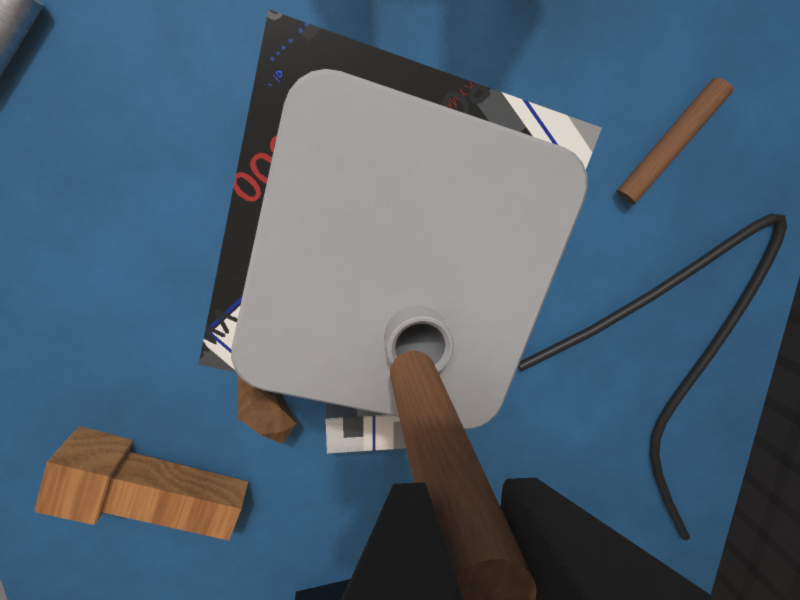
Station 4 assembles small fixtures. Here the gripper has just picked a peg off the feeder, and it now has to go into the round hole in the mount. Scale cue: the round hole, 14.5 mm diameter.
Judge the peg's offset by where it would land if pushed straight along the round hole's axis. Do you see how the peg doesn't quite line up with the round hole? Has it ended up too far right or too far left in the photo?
It's ended up too far left.

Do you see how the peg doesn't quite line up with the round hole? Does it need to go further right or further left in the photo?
It needs to go further right.

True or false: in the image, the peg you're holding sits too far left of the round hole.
True

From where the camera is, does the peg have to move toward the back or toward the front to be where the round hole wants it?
front

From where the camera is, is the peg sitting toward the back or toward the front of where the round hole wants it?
back

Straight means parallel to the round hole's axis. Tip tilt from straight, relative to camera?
3.4° away from the camera.
